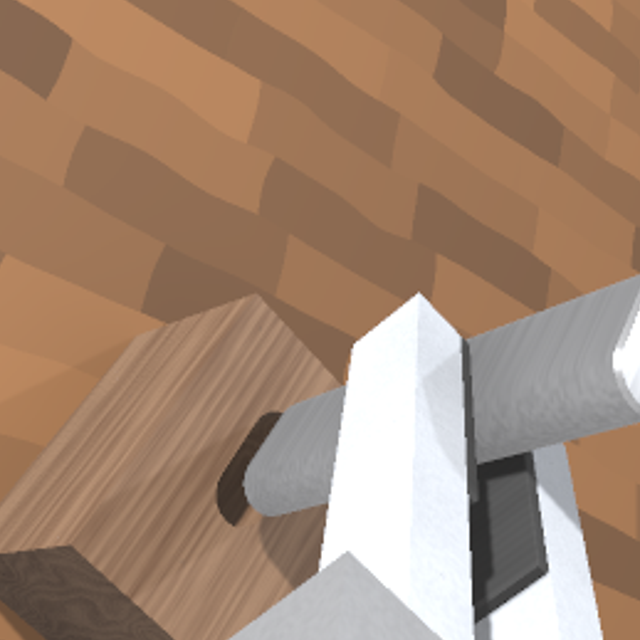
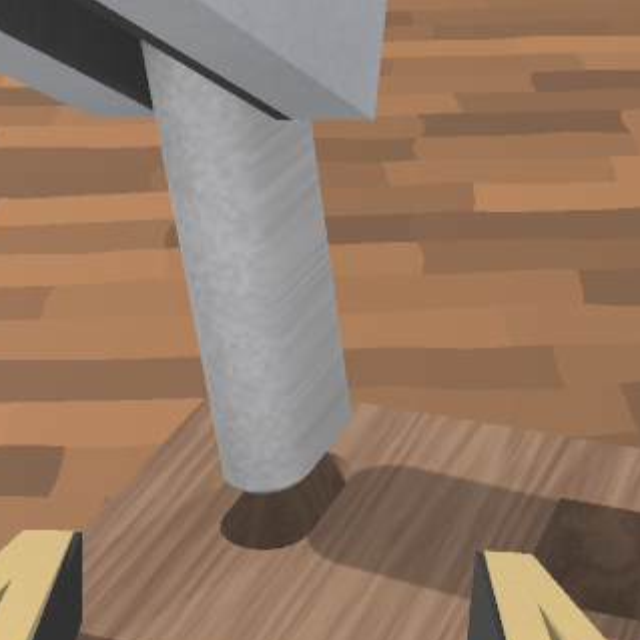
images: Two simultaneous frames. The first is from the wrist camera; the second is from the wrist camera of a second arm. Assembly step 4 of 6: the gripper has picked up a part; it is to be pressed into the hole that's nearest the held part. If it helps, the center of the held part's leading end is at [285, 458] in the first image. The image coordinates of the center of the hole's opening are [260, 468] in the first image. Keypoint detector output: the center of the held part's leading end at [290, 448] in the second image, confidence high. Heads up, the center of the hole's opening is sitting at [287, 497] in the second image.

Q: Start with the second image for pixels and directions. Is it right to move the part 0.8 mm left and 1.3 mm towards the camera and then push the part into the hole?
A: No. Tilt the part's tail end 5° right and 2° towards the camera, pivoting on its tip. Then make that move, and slide it straight in.
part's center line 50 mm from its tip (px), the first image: [457, 403]
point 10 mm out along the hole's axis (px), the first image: [291, 462]
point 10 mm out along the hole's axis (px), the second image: [282, 431]
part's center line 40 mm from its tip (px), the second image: [240, 146]
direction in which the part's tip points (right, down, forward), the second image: [0.11, 0.85, 0.52]
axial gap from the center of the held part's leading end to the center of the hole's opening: 6.6 mm
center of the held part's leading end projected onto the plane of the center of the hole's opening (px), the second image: [292, 491]
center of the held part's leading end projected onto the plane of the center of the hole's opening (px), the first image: [264, 462]
